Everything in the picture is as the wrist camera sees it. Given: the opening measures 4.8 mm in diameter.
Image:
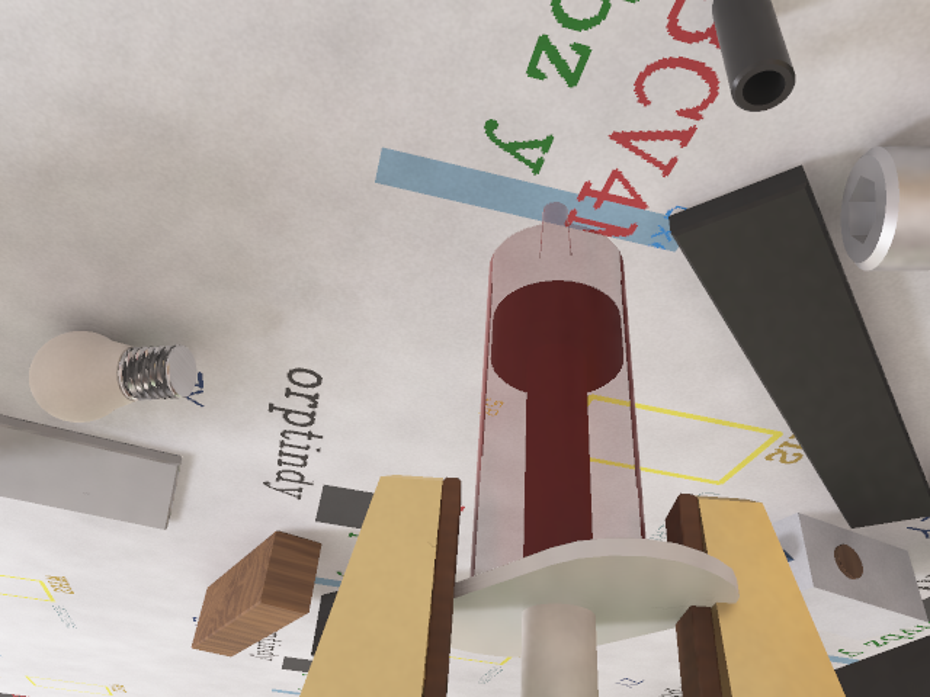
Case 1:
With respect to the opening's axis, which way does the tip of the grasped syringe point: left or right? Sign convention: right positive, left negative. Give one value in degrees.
0.0
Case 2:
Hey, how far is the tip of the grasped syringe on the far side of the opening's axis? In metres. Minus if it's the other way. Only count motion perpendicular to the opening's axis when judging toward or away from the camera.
0.0136
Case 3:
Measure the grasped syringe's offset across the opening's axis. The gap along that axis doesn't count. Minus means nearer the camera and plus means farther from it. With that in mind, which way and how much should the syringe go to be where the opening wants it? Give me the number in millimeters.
-13.6 mm
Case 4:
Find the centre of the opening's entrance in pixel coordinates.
(763, 88)
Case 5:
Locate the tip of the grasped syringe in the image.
(555, 210)
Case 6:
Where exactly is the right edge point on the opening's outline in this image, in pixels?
(785, 84)
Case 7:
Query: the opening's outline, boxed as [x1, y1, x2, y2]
[742, 70, 785, 105]
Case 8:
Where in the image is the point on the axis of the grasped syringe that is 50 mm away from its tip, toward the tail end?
(558, 548)
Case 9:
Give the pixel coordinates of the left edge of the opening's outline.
(742, 92)
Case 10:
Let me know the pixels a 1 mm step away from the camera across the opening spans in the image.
7.1
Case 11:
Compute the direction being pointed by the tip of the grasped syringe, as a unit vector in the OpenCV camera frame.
[0.07, -0.80, 0.59]
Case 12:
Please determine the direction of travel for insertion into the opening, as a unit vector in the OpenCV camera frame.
[0.07, -0.80, 0.59]
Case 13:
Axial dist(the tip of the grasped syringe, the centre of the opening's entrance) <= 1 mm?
yes
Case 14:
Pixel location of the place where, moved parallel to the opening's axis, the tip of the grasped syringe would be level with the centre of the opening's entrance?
(555, 210)
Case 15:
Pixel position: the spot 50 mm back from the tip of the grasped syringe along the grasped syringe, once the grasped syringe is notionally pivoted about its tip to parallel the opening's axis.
(558, 548)
